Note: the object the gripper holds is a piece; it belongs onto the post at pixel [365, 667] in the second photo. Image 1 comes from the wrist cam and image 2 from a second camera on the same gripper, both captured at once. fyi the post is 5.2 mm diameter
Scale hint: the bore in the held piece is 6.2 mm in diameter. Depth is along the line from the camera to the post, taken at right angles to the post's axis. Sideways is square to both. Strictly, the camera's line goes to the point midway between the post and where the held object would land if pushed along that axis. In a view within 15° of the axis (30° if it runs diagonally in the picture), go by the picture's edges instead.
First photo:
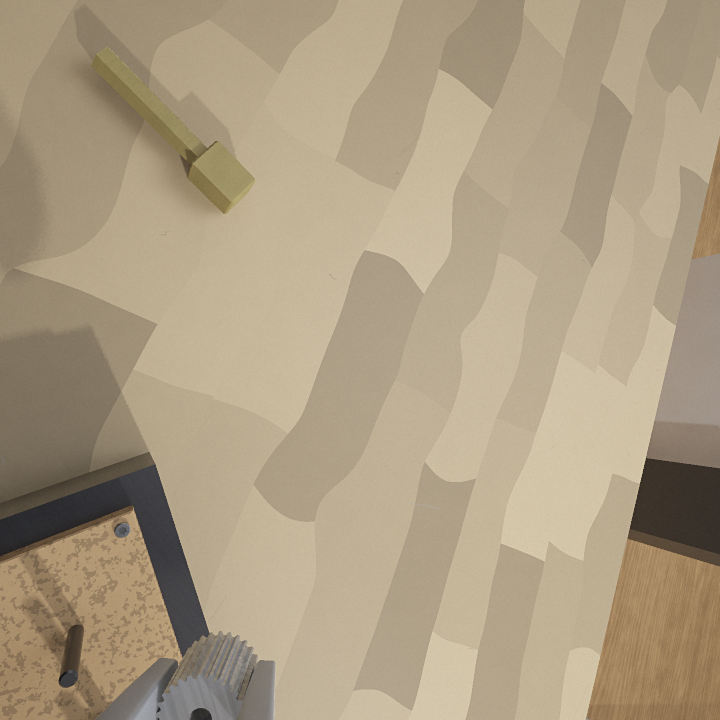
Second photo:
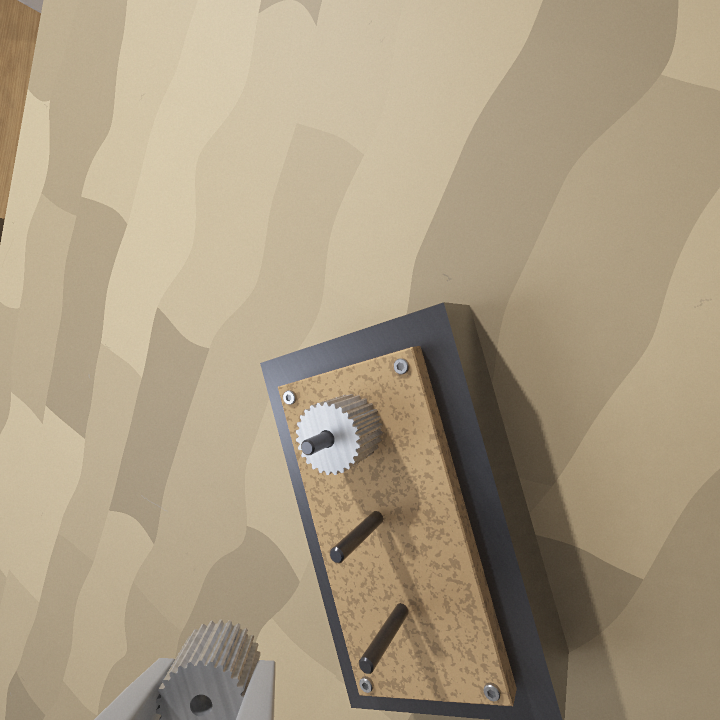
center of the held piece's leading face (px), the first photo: [221, 670]
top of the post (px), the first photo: [68, 680]
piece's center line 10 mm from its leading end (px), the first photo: [211, 693]
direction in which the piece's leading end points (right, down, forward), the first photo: [-0.01, -0.02, 1.00]
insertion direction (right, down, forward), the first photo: [-0.46, 0.05, 0.89]
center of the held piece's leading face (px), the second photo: [221, 658]
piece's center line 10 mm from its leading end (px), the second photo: [211, 680]
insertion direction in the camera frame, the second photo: [0.44, -0.08, 0.90]
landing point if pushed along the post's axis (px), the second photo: [254, 627]
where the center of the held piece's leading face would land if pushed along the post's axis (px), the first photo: [211, 644]
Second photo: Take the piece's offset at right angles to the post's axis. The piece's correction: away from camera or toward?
Toward the camera.
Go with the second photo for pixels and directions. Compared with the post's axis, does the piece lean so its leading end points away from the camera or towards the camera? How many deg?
20° away
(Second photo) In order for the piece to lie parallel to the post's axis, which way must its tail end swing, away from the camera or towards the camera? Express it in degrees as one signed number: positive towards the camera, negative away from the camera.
-20
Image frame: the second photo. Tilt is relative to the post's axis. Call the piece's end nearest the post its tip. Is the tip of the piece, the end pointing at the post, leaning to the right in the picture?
No
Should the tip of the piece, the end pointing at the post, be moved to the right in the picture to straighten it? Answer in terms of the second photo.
Yes
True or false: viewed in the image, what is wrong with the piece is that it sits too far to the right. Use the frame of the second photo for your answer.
False
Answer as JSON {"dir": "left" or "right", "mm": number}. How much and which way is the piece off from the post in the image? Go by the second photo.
{"dir": "left", "mm": 34.2}
